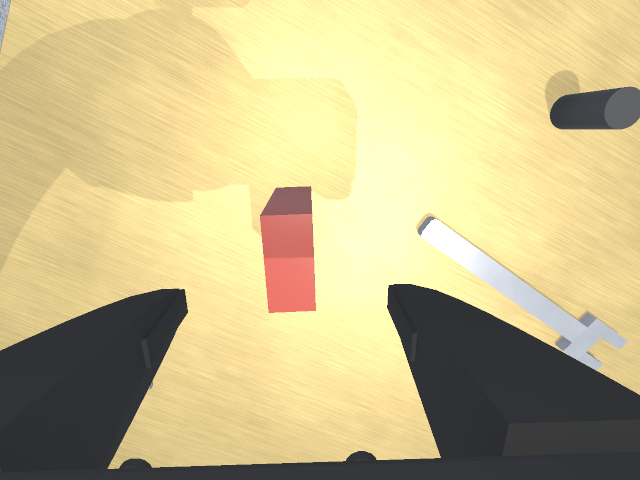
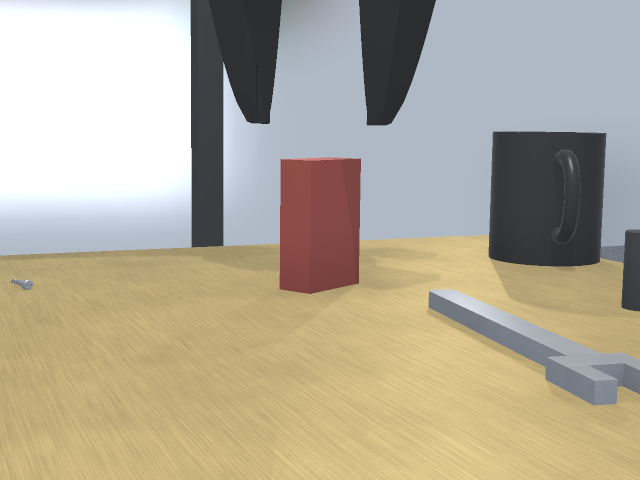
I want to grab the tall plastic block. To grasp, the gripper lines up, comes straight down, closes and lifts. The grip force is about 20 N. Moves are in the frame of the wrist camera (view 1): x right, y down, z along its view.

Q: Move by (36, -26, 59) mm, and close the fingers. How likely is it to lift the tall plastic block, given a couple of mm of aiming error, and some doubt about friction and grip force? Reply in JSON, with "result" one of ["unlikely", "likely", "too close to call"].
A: {"result": "unlikely"}
